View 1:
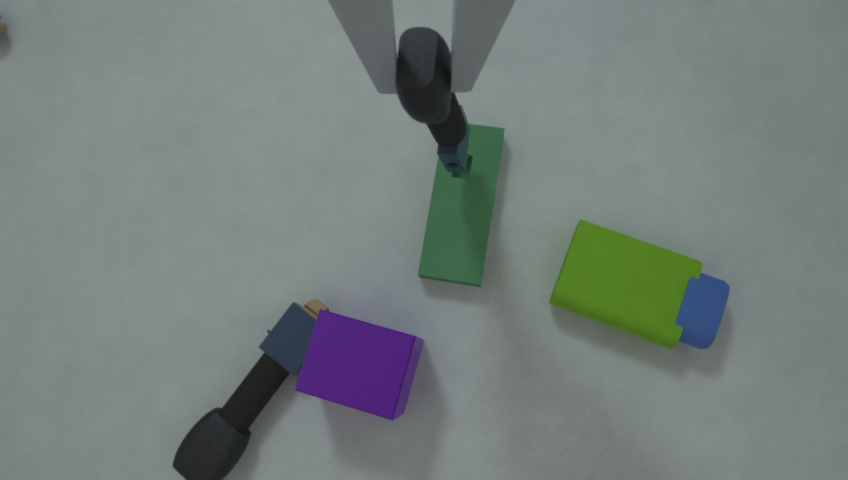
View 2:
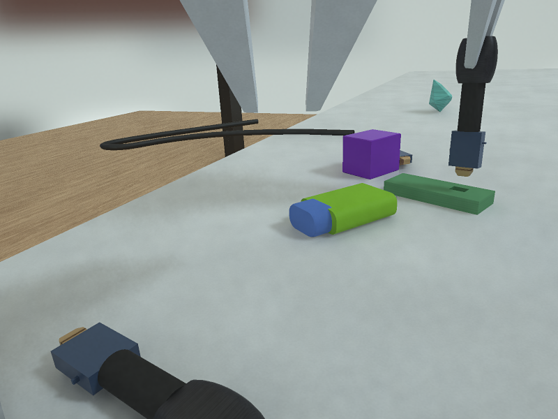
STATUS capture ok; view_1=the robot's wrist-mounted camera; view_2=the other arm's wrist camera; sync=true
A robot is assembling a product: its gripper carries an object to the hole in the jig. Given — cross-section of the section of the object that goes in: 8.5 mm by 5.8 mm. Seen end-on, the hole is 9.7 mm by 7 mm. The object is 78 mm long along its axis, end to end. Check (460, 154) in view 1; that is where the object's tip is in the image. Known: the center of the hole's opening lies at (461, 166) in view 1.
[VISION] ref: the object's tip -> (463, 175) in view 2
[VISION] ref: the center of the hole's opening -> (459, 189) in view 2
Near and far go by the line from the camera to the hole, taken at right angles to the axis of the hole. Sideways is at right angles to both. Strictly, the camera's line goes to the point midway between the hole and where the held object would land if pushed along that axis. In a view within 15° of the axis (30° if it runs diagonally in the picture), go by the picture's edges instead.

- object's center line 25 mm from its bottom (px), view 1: (450, 131)
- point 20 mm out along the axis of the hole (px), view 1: (459, 147)
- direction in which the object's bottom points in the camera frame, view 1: [0.21, 0.18, 0.96]
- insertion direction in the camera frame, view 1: [0.10, 0.22, 0.97]
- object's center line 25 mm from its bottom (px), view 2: (468, 134)
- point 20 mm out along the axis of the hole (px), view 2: (462, 157)
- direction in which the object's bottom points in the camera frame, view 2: [0.01, 0.96, 0.27]
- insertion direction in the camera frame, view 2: [0.05, 0.93, 0.37]
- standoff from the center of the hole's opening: 9 mm
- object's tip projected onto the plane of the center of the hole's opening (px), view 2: (461, 189)
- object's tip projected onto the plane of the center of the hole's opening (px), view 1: (461, 162)
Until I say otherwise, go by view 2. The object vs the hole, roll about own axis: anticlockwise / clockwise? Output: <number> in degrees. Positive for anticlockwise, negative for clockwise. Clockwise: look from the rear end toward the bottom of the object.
3
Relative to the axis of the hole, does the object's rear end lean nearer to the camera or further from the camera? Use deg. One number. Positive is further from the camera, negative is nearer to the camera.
6
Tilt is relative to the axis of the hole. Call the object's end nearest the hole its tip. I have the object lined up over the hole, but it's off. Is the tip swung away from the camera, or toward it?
Toward the camera.
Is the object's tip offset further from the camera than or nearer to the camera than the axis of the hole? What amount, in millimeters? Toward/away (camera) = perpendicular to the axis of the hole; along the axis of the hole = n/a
0 mm
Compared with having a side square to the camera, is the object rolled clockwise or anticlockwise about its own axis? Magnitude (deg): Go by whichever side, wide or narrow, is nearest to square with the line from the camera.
Can't tell exactly from this view: probably between 31° clockwise and 0°. I'd look again from closer, or from another side.
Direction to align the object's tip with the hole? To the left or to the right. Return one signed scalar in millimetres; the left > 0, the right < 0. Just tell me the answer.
2
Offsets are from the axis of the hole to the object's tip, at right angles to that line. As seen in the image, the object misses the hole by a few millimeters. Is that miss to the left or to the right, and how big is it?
To the right, 2 mm
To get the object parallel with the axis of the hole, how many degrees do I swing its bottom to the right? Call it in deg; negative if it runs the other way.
-1
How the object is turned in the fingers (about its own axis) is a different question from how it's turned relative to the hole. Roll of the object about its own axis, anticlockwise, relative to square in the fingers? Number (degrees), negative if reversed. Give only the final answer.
-7
